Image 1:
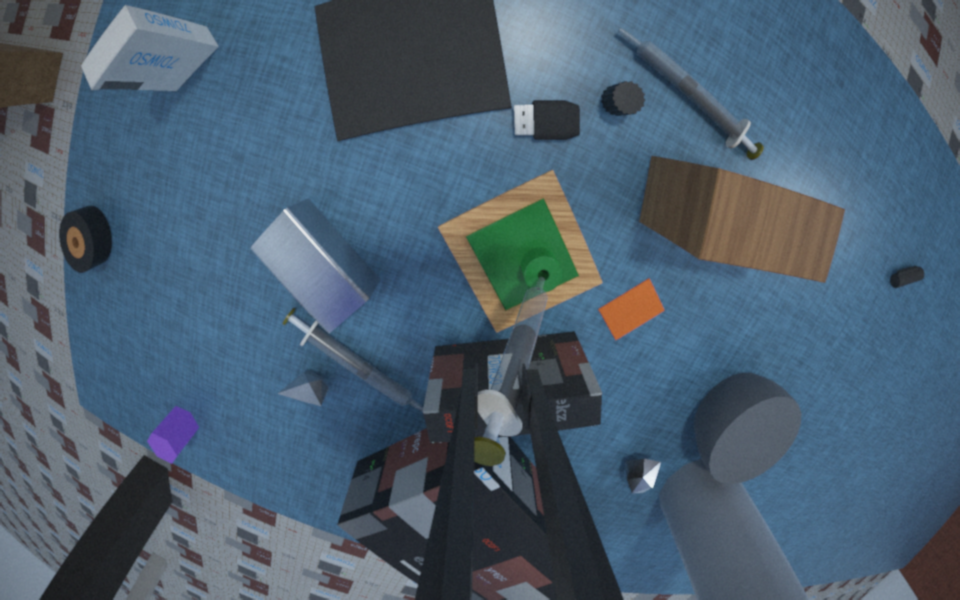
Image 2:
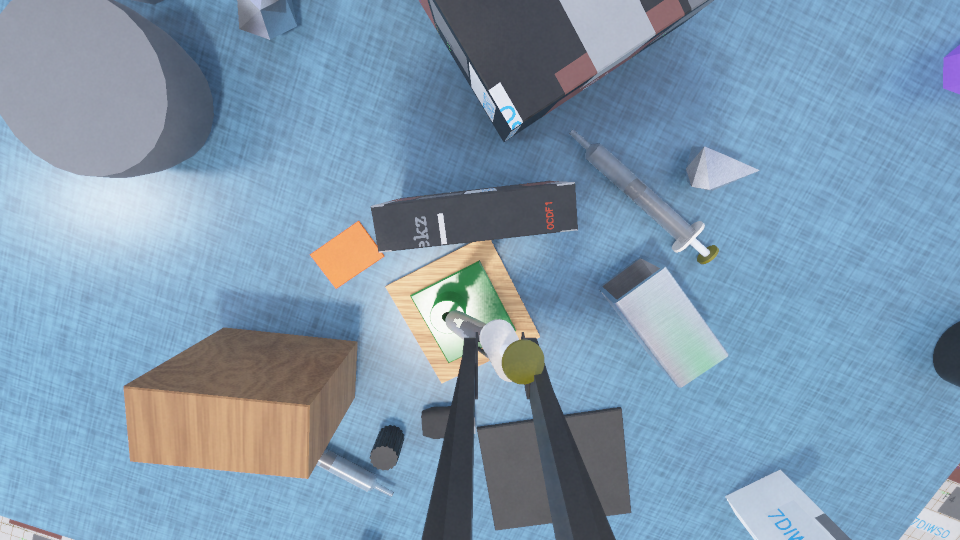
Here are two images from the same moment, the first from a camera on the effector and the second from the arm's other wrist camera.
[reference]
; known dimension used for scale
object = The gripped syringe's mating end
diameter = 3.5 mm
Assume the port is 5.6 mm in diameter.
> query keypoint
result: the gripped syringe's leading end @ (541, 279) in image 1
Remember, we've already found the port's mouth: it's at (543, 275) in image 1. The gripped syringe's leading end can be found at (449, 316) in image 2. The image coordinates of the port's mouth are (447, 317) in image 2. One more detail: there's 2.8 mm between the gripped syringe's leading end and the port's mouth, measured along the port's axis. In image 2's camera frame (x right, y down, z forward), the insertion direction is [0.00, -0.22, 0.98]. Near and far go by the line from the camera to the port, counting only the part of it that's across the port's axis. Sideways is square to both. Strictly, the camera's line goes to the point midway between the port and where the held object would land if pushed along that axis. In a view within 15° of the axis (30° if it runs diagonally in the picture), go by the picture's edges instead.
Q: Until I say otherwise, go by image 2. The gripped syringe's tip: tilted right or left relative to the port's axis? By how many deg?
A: Left, 13°

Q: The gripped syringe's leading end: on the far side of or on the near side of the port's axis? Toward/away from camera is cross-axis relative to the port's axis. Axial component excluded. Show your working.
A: Image 2: tip at (449, 316), port at (447, 317)
Image 1: tip at (541, 279), port at (543, 275)
Let g be the gap along the axis, d the offset away from image 2's camera, and s the offset to the right in image 2
s ≈ 0.9 mm
In image 2 it looks -0.4 mm out along the axis: 0.34 g + 0.94 d - 0.01 s = -0.4
In image 1 it looks 1.5 mm out along the axis: 0.35 g - 0.73 d - 0.59 s = 1.5
Solving: g = 2.8 mm, d = -1.4 mm
=> Near side

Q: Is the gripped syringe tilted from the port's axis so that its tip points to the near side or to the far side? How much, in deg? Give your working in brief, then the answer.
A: Tip at (449, 316)
50 mm back along its center line: (476, 333)
If it were straight, that would be at (439, 360)
The difference has a component of 31.9 px to the near side
At about 2.45 px/mm, that's 31.9 / 2.45 = 13.0 mm
Its tail end leans asin(13.0 / 50) = 15° that way, so its tip points to the far side
=> Far side, 15°

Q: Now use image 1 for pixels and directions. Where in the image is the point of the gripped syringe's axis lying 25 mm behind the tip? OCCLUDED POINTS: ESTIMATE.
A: (532, 310)

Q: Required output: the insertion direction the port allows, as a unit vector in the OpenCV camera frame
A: [0.00, -0.38, 0.93]

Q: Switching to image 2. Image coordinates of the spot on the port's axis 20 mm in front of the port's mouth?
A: (443, 331)

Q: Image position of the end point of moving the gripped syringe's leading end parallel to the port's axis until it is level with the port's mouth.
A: (449, 315)

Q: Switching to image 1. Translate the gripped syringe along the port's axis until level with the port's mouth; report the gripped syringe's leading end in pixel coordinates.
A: (540, 277)
